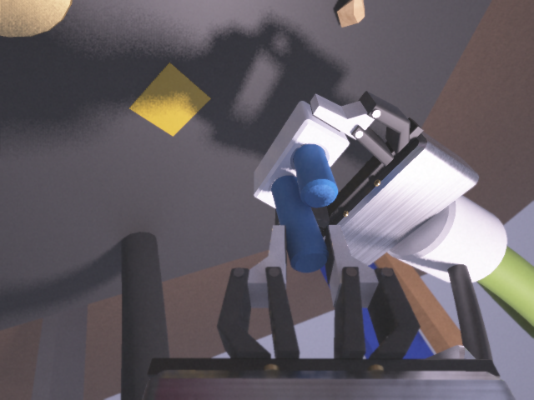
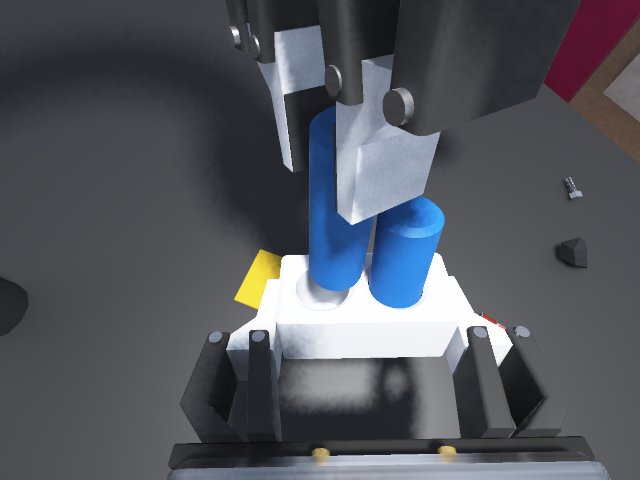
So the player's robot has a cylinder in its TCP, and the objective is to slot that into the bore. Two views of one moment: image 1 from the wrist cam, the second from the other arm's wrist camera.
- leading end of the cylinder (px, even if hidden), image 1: (285, 185)
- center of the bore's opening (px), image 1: (286, 190)
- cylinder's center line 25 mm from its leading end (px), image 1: (294, 211)
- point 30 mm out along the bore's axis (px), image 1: (290, 221)
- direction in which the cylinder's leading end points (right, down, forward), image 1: [-0.17, -0.66, 0.73]
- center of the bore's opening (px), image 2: (322, 283)
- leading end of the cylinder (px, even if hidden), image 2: (335, 270)
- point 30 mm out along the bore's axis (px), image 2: (320, 224)
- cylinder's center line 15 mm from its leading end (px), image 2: (338, 246)
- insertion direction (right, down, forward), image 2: [0.01, 0.71, 0.71]
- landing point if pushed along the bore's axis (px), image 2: (335, 275)
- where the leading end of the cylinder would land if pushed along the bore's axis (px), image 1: (285, 183)
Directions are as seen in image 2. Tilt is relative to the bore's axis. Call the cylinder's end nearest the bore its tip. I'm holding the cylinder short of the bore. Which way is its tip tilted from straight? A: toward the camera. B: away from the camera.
B
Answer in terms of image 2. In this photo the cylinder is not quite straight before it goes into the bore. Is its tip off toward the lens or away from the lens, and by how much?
Away from the lens, 6.2°
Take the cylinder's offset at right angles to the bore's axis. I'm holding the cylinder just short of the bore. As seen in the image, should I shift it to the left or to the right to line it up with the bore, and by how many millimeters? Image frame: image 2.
To the left, 5.0 mm
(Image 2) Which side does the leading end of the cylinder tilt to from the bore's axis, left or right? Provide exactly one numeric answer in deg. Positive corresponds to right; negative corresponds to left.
-3.2
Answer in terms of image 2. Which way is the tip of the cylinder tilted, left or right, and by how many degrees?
Left, 3.2 degrees
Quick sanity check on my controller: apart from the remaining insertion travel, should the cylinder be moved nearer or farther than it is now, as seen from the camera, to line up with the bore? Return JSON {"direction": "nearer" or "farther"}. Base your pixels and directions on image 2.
{"direction": "nearer"}
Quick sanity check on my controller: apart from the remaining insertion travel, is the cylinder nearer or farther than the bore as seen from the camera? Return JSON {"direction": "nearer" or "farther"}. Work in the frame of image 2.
{"direction": "farther"}
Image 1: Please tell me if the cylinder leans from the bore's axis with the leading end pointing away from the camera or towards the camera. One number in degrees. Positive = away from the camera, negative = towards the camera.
-1.3
